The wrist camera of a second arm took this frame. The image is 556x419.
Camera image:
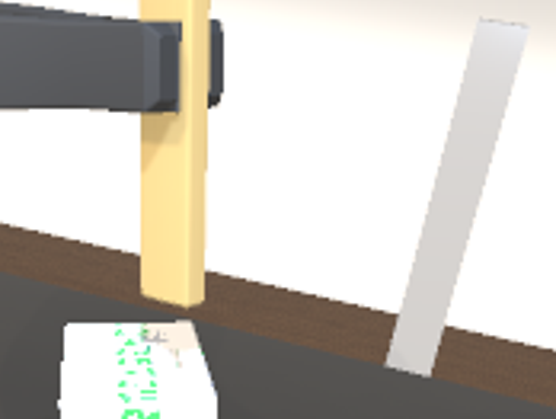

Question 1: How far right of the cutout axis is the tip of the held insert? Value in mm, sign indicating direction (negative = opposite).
+1.2
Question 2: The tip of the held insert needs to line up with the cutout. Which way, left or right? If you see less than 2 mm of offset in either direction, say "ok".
ok
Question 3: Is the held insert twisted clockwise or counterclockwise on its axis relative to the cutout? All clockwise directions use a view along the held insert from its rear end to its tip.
Counterclockwise
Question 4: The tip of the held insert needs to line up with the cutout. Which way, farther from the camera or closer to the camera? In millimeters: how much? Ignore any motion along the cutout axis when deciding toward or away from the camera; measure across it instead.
1.3 mm farther
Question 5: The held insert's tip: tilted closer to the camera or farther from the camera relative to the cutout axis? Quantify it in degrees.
0°
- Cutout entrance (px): (165, 359)
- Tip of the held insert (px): (172, 300)
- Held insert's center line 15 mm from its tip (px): (172, 211)
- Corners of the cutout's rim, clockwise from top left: (148, 349), (177, 348), (183, 369), (151, 370)
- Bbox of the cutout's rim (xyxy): [148, 348, 183, 370]
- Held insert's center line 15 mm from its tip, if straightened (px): (172, 211)
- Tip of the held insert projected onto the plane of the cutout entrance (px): (172, 361)
